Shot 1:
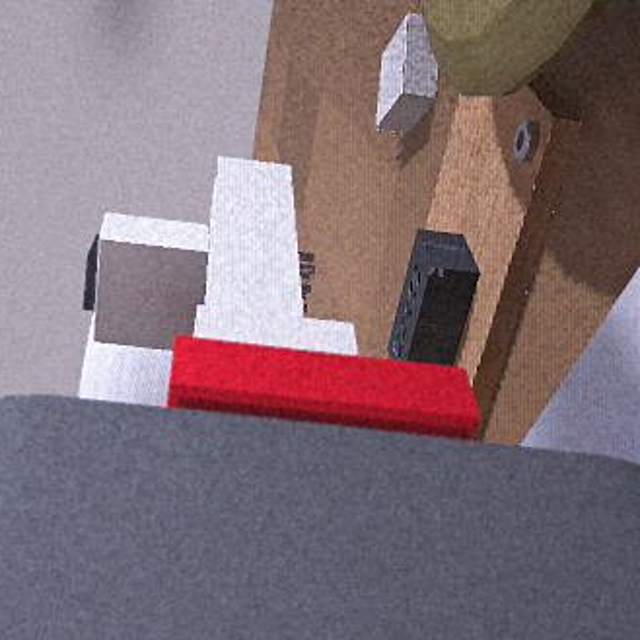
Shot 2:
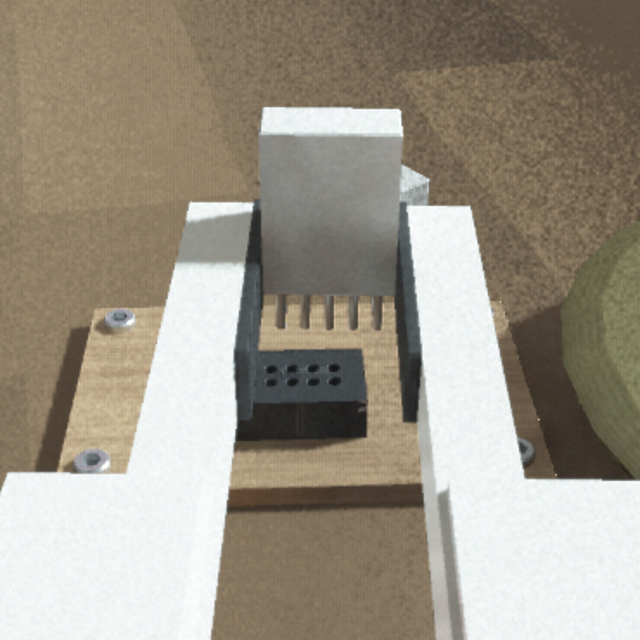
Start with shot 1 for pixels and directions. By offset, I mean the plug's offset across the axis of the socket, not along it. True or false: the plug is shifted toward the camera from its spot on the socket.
True
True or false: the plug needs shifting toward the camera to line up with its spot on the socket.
False
